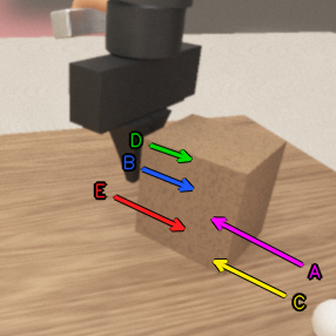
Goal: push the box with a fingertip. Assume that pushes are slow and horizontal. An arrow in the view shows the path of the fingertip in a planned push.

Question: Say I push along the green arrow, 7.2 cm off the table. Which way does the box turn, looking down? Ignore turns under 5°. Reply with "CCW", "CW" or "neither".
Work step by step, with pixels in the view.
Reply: The push goes from (151, 145) to (189, 159).
In the view, it goes mostly right.
The center of mass is at (206, 188). Projected to the push's height, it's at (210, 166).
The push's line passes through the center of mass.
Pushing right, through the center of mass, slides it with almost no turn.
Answer: neither
